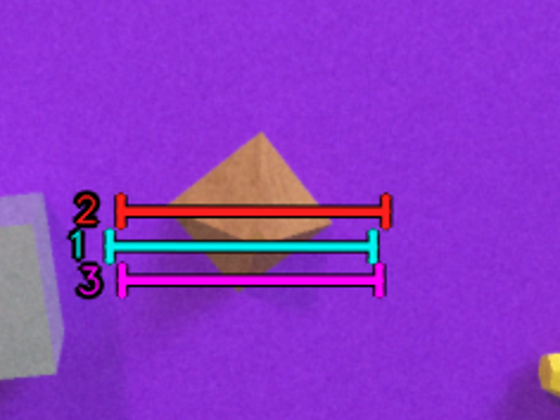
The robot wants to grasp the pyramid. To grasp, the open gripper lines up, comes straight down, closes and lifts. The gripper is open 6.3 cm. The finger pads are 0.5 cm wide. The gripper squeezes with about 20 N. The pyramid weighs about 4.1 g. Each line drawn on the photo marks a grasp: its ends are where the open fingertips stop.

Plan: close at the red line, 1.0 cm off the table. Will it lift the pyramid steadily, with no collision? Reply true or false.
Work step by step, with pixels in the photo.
Open fingertips: [120, 211] and [385, 211]
Way in: clear.
The fingers overlap it by 1.0 cm from their tips.
They meet a corner or a slope.
That's too steep for friction to hold.
Answer: false
